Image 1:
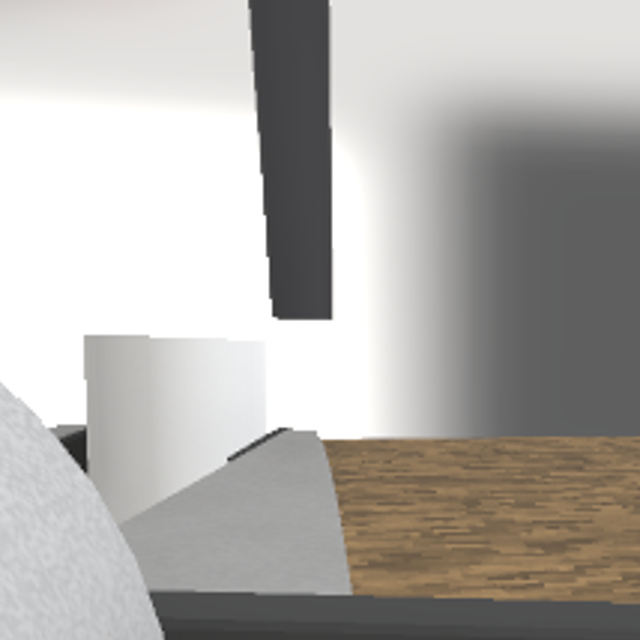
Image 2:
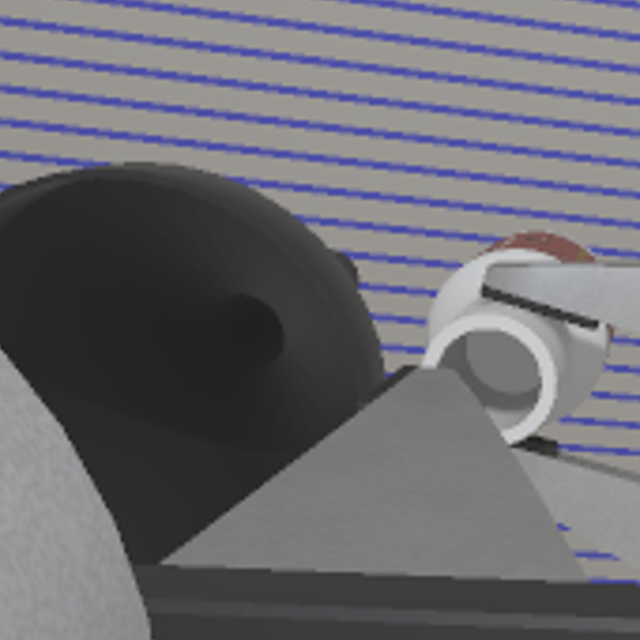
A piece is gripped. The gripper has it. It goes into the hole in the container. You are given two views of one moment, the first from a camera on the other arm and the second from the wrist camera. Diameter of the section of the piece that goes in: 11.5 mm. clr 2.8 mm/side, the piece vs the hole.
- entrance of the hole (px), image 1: (177, 338)
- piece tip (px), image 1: (302, 319)
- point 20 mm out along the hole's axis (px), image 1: (172, 177)
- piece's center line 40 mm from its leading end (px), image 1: (291, 43)
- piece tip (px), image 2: (329, 278)
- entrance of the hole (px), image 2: (488, 381)
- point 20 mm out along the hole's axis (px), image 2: (470, 406)
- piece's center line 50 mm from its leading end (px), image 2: (234, 339)
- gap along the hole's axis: 4 mm
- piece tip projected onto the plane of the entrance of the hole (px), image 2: (335, 275)
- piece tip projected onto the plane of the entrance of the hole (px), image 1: (303, 345)
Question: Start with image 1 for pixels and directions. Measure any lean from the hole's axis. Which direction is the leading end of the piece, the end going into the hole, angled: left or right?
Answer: right
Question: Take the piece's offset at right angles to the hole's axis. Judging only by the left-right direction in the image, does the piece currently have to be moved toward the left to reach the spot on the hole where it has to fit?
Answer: Yes
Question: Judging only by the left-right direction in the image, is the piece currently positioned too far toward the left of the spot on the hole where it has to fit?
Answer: No
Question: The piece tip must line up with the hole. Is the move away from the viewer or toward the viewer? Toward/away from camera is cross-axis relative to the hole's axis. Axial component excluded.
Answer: toward
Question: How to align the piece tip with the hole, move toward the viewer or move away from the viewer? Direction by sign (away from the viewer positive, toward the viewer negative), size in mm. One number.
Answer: -24
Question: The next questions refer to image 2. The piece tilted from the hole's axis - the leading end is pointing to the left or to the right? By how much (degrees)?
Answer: left, 1°
